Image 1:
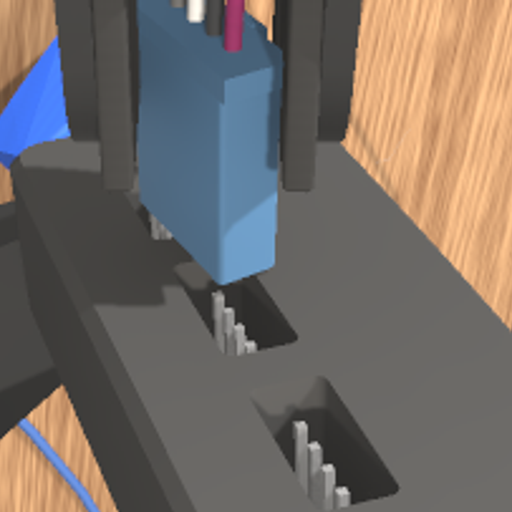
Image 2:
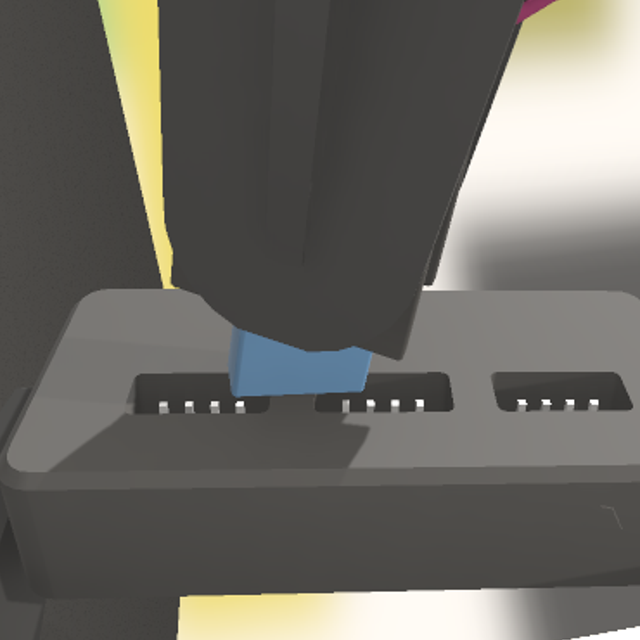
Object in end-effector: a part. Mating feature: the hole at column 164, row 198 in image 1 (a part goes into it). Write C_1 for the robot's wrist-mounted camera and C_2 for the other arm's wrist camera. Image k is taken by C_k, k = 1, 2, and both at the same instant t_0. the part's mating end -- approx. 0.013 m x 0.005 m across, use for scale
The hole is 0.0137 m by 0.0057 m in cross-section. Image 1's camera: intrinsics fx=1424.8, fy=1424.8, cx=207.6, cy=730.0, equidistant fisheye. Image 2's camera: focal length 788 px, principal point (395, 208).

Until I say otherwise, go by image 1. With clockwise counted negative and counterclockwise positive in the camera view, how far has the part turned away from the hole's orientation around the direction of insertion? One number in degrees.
+12°

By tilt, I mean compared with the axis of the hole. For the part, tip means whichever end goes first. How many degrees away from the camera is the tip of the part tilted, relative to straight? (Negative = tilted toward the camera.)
8°

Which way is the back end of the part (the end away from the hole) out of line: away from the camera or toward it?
Toward it

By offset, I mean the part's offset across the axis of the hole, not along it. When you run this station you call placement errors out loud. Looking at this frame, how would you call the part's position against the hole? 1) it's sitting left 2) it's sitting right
2

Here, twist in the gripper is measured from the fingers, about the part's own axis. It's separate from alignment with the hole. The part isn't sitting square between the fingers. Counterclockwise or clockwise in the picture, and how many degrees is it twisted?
Counterclockwise, 30°

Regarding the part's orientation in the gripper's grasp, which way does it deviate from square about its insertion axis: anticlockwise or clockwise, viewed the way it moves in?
Anticlockwise

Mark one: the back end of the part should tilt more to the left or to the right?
left

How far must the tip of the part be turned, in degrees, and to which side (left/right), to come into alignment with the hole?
2 degrees, right

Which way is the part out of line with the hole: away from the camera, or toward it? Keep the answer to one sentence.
It is out of line toward the camera.

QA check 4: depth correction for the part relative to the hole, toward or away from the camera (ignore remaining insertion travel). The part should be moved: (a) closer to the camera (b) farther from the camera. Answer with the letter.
b

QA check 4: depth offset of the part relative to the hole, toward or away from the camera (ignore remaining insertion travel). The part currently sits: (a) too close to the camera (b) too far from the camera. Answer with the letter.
a
